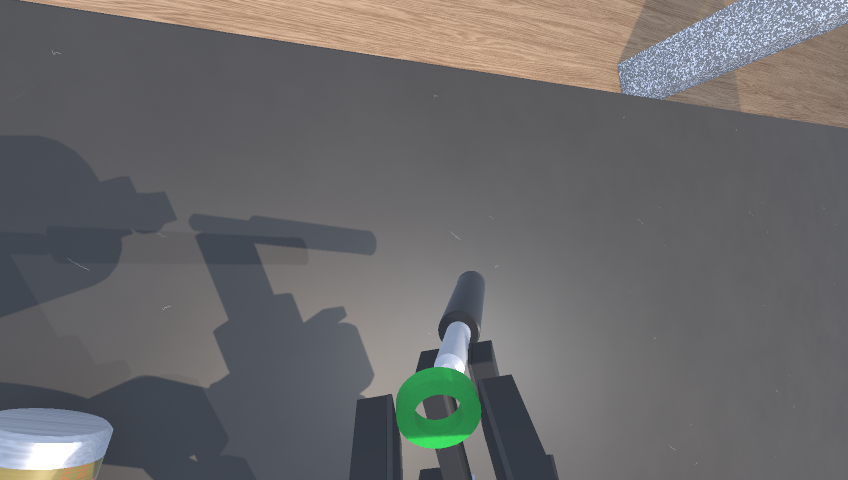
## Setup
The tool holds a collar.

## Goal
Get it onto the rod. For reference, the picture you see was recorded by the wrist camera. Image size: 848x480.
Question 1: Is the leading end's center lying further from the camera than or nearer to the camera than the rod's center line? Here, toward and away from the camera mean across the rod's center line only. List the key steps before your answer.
Leading end at [436, 400], rod at [448, 371]
Gap along the axis ≈ 19.7 mm
Pushed straight on, it lands at [447, 364]
Its miss has a component of 5.8 px nearer to the camera
Scale that way ≈ 3.71 px/mm
Offset = 5.8 / 3.71 = 1.6 mm
Answer: nearer

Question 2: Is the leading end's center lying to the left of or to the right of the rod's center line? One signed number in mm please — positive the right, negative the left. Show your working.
Leading end at [436, 400], rod at [448, 371]
Gap along the axis ≈ 19.7 mm
Pushed straight on, it lands at [447, 364]
Its miss has a component of 2.8 px to the left
Scale that way ≈ 3.94 px/mm
Offset = 2.8 / 3.94 = 0.7 mm
Answer: -0.7

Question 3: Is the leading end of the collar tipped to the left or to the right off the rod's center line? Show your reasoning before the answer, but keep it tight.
Leading end at [436, 400]
10 mm back along its center line: [442, 436]
If it were straight, that would be at [429, 425]
The difference has a component of 15.3 px to the right
At about 5.36 px/mm, that's 15.3 / 5.36 = 2.9 mm
Its rear end leans asin(2.9 / 10) = 17° that way, so its leading end points to the left
Answer: left

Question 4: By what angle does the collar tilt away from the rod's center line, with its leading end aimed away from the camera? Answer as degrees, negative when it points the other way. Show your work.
Leading end at [436, 400]
10 mm back along its center line: [442, 436]
If it were straight, that would be at [429, 425]
The difference has a component of 8.4 px further from the camera
At about 4.93 px/mm, that's 8.4 / 4.93 = 1.7 mm
Its rear end leans asin(1.7 / 10) = 10° that way, so its leading end points nearer to the camera
Answer: -10
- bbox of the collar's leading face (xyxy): [396, 366, 477, 432]
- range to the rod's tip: 11.5 cm
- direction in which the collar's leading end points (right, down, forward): [-0.08, -0.34, 0.94]
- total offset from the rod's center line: 1.7 mm
